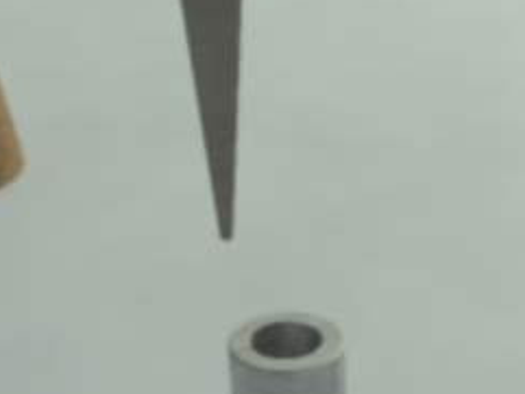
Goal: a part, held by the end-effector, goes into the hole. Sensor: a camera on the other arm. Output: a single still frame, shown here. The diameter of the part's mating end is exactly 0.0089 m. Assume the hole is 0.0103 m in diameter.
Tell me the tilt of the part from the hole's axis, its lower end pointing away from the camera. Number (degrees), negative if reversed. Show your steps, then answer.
If it were straight, the part would be seen about 64° from end-on
It's seen about 45° from end-on
Its rear end leans 64 - 45 = 19° closer to the camera, so its lower end points farther from the camera
Final answer: +19
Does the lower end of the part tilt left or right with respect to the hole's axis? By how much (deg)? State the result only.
Left, 1 degree
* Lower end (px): (226, 236)
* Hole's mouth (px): (286, 340)
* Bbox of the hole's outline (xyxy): [249, 321, 322, 359]
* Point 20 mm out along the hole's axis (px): (280, 204)
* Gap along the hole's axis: 15.1 mm
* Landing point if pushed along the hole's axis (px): (233, 336)
